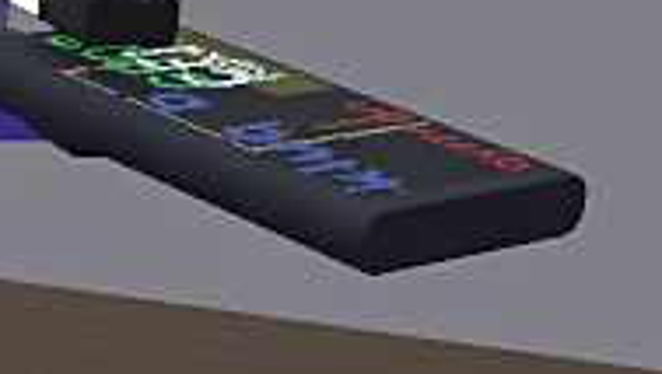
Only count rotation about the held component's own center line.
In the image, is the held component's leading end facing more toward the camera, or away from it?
Toward

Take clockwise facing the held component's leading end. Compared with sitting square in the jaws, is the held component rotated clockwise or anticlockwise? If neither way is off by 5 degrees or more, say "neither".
neither

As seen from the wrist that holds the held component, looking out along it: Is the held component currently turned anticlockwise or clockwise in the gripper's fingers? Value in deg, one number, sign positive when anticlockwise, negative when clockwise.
-4

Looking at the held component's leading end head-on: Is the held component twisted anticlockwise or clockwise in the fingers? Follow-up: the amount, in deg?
Anticlockwise, 4 degrees
